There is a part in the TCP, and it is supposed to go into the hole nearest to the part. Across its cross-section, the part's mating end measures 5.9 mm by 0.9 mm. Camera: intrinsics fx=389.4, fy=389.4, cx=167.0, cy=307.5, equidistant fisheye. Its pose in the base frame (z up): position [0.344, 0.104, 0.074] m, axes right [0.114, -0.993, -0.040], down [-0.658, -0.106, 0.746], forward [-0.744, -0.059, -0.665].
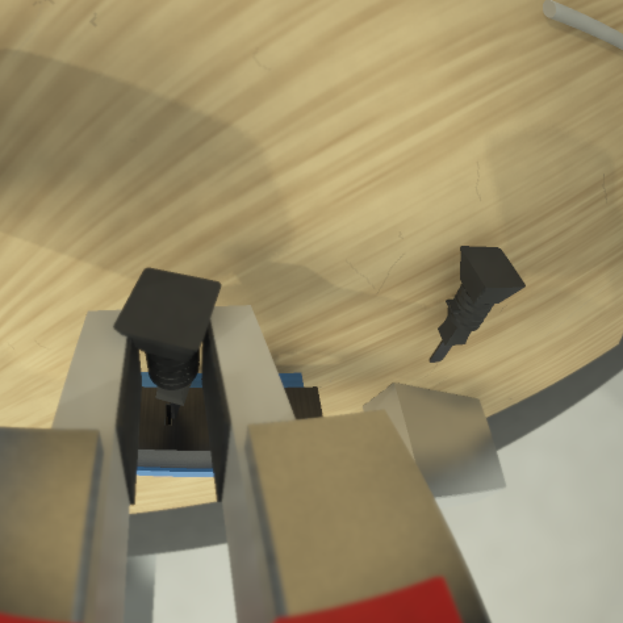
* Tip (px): (176, 411)
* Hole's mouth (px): (168, 414)
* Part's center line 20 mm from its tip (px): (174, 375)
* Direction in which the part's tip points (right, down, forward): [0.05, 0.66, 0.75]
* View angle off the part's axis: 26°
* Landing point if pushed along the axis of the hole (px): (176, 414)
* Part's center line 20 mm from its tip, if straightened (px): (176, 374)
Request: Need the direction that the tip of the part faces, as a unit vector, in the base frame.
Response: [-0.99, -0.16, -0.01]
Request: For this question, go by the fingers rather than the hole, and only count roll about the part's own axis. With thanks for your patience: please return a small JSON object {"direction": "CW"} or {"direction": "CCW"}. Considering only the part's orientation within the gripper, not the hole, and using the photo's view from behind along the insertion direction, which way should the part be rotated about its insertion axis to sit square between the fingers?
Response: {"direction": "CCW"}
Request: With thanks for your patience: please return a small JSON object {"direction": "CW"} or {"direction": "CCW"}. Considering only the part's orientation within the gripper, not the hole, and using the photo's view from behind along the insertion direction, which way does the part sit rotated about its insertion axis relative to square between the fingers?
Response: {"direction": "CW"}
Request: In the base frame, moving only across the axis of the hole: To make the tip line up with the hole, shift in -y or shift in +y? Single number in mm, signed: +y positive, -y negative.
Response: 2.3
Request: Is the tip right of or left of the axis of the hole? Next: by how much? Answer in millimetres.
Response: 2.4 mm right
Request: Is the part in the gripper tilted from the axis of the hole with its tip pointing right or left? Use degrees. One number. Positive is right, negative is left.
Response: 1
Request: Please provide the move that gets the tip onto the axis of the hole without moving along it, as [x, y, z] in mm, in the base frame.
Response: [-0.3, 2.3, 0.1]
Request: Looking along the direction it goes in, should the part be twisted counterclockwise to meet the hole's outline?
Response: Yes.
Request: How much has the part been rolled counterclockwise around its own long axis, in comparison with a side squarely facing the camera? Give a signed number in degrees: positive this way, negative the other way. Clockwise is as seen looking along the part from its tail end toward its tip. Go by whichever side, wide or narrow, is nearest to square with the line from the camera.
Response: -22
